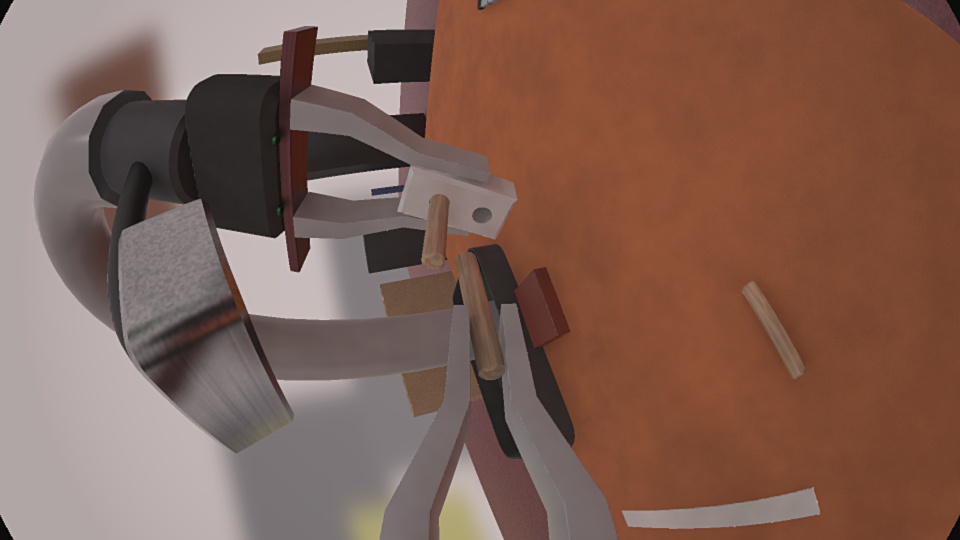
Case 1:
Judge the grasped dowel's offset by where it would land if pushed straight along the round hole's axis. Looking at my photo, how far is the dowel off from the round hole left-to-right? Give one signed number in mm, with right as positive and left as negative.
-7.2 mm

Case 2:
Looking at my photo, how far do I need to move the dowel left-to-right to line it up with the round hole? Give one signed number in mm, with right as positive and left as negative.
+7.2 mm

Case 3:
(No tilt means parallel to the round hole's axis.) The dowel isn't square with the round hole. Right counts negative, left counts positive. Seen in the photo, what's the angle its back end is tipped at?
-8°

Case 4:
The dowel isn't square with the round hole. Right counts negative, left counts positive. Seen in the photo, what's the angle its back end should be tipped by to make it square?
8°

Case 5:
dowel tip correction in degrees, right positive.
8

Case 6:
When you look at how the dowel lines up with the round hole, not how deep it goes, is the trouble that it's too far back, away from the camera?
Yes

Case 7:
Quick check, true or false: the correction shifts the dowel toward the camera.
True
